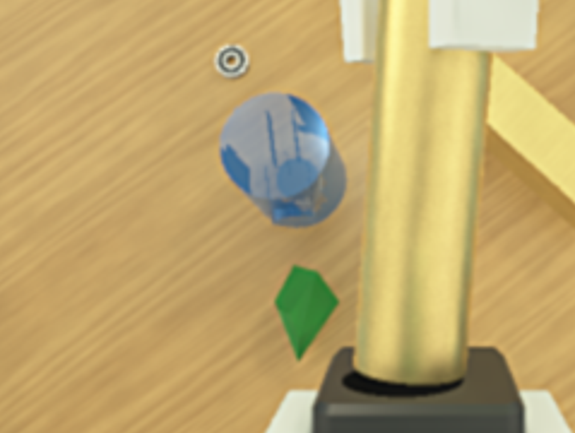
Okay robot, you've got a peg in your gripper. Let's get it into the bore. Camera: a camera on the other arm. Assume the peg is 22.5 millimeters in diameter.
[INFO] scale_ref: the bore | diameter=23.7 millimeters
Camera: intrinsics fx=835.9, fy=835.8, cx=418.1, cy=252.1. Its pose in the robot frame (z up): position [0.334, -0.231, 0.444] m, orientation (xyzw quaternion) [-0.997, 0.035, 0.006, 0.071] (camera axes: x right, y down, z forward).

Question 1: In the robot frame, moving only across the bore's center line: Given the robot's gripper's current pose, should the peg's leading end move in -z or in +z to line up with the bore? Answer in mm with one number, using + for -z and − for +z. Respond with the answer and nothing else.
-5.4
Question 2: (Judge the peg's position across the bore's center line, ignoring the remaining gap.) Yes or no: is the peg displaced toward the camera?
No
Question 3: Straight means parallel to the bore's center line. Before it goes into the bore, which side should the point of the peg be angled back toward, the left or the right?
It should be angled back toward the right.
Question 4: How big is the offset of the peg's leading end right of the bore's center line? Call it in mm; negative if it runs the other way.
1.5
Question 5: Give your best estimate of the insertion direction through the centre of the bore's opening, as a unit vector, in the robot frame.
[-0.07, -0.96, -0.27]
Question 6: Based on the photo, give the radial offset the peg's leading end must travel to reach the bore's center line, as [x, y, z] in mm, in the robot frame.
[-1.4, -1.4, 5.4]
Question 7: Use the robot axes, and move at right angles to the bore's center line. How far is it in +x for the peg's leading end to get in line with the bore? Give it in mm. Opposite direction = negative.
-1.4
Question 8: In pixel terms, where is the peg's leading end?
(409, 366)
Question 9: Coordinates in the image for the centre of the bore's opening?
(402, 379)
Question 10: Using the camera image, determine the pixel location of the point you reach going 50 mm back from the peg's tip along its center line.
(429, 114)
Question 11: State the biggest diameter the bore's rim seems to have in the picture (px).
123 px
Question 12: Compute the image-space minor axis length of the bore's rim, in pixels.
34 px
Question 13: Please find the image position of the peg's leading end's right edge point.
(465, 370)
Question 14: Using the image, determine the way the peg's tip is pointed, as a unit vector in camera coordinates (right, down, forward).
[-0.08, 0.99, 0.14]
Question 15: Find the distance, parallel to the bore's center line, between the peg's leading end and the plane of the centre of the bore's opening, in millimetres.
1.0 mm
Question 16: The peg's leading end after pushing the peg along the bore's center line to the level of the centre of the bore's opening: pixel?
(410, 371)
